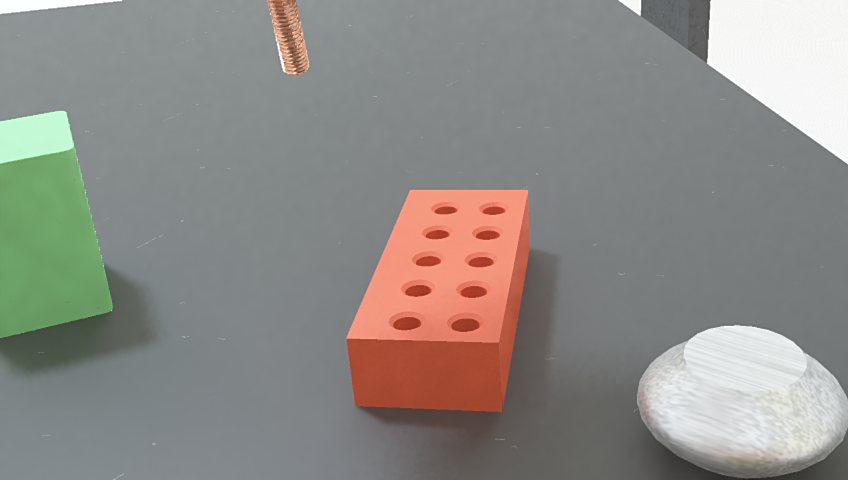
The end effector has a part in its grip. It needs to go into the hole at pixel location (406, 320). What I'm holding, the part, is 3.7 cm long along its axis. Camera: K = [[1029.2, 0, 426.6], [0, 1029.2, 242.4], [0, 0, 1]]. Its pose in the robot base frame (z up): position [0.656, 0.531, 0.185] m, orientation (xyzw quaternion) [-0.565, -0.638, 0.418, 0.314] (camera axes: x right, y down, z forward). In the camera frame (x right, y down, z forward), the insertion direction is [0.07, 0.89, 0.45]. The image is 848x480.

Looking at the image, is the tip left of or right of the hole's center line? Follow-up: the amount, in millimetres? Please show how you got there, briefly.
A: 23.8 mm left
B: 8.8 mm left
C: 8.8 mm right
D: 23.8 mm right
Tip at [296, 67], hole at [406, 320]
Gap along the axis ≈ 72.1 mm
Pushed straight in, it lands at [325, 281]
Its miss has a component of 76.3 px left
Scale that way ≈ 3.2 px/mm
Offset = 76.3 / 3.2 = 23.8 mm
Final answer: A
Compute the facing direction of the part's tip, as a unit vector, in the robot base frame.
[-0.33, -0.04, -0.94]
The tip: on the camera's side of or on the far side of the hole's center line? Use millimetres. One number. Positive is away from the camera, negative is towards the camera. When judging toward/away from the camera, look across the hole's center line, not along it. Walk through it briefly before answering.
Tip at [296, 67], hole at [406, 320]
Gap along the axis ≈ 72.1 mm
Pushed straight in, it lands at [325, 281]
Its miss has a component of 48.8 px away from the camera
Scale that way ≈ 1.59 px/mm
Offset = 48.8 / 1.59 = 30.7 mm
Final answer: +30.7
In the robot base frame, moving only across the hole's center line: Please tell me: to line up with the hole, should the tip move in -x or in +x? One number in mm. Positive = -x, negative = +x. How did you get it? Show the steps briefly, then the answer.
Move right ≈ 23.9 mm, along [-0.27, 0.96, 0.00]
Move away from the camera ≈ -30.8 mm, along [-0.96, -0.27, 0.00]
x: 23.9 × -0.27 + -30.8 × -0.96 = 23.1 mm
Final answer: -23.1
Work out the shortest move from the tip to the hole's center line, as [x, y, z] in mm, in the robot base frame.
[23.0, 31.4, 0.0]
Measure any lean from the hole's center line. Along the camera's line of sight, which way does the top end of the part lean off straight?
Toward the camera
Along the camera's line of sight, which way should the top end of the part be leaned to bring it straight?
Away from the camera
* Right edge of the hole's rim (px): [420, 318]
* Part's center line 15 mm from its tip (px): [287, 24]
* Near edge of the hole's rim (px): [408, 327]
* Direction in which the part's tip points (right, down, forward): [0.08, 0.68, 0.72]
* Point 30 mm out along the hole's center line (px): [398, 231]
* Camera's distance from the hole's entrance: 31.1 cm
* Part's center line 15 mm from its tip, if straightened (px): [289, 17]
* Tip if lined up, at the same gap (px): [384, 91]
